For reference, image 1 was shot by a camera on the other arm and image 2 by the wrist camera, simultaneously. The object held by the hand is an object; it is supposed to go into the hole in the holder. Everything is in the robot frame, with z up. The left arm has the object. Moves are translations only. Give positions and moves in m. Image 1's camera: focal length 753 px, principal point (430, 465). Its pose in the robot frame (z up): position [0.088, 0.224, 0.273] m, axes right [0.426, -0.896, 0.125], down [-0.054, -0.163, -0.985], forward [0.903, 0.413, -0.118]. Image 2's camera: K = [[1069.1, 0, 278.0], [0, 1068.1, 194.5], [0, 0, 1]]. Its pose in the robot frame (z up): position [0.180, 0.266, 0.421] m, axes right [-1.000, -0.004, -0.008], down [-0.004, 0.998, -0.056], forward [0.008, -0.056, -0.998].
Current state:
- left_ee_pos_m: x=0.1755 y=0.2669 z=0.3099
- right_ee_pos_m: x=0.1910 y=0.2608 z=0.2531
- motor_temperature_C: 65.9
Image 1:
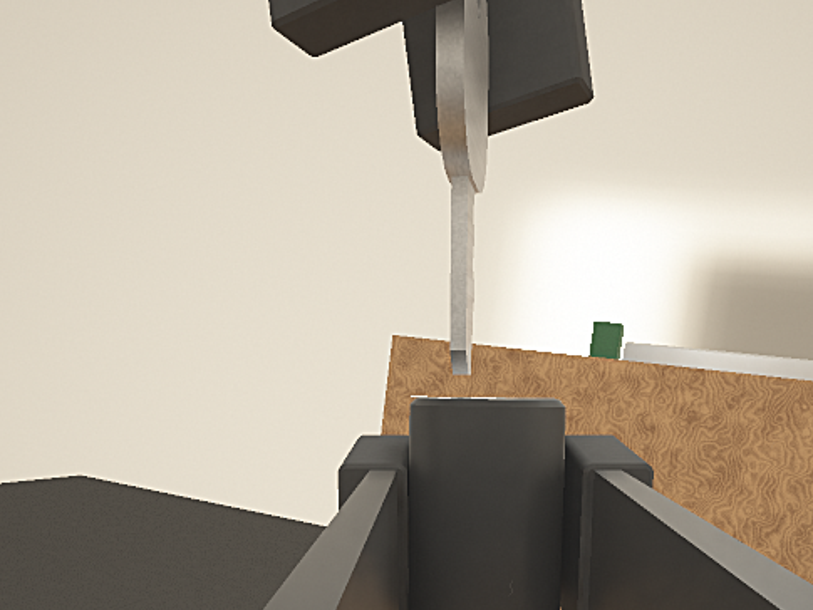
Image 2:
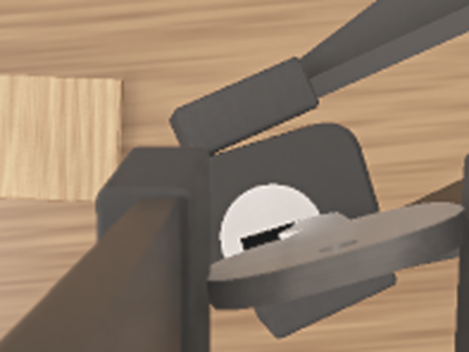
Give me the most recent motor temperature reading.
65.9 C
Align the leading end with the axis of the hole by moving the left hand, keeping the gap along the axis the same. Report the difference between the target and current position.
x=0.0046 y=0.0018 z=-0.0001
